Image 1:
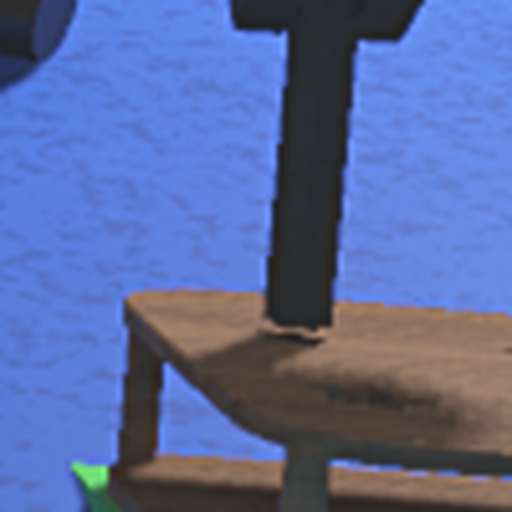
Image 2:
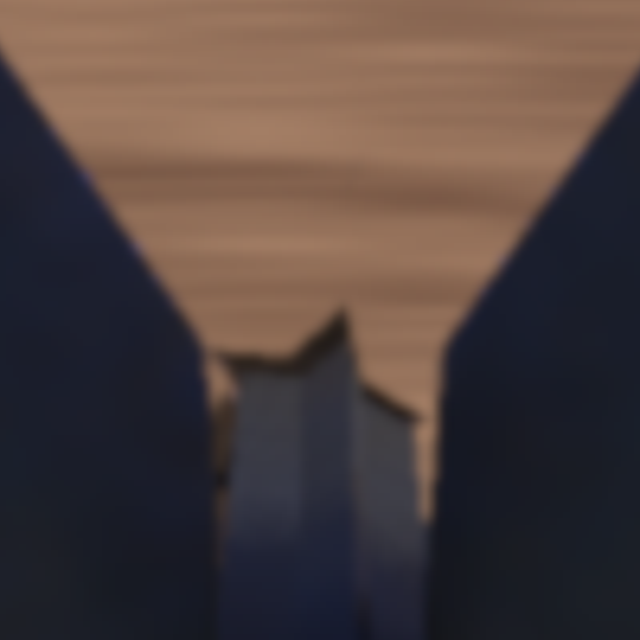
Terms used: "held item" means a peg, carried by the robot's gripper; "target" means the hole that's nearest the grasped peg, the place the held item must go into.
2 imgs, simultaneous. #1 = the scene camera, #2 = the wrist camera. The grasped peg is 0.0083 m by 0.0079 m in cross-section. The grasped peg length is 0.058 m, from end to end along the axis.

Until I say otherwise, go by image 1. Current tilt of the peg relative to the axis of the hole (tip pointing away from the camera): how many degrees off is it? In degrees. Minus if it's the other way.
0
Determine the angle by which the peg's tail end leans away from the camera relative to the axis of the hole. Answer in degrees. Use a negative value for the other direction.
0
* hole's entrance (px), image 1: (291, 337)
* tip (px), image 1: (296, 324)
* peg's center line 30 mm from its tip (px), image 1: (318, 80)
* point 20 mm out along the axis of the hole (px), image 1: (305, 174)
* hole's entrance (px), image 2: (309, 419)
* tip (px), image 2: (319, 429)
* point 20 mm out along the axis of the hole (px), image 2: (307, 536)
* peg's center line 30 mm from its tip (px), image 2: (317, 619)
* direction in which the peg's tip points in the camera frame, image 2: [-0.01, -0.42, 0.91]
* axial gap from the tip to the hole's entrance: 1.6 mm
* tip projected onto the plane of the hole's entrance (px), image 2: (319, 421)
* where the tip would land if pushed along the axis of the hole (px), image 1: (295, 337)
